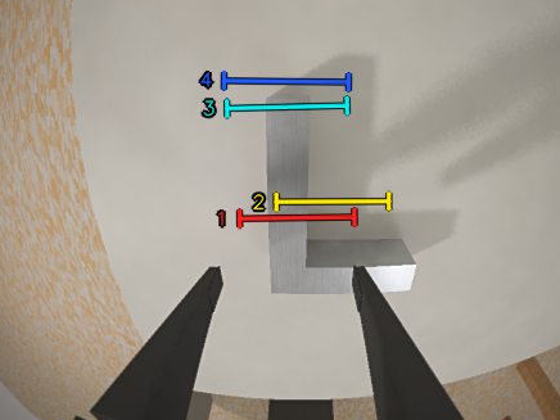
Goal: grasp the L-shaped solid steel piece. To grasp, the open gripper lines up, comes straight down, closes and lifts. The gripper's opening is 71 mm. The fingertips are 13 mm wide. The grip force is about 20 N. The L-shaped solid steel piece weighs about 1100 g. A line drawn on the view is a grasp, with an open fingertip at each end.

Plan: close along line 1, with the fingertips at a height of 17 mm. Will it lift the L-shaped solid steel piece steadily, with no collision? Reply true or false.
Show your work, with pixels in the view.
Open fingertips: [239, 218] and [354, 217]
Way in: clear.
The fingers overlap it by 16 mm from their tips.
Width at the pads: 22 mm
Once gripped, the pads press on it head-on.
Weight: about 1100 g
Center of mass: [316, 226], 18 mm horizontally from the middle of where it's gripped
The pads can hold that.
Answer: true
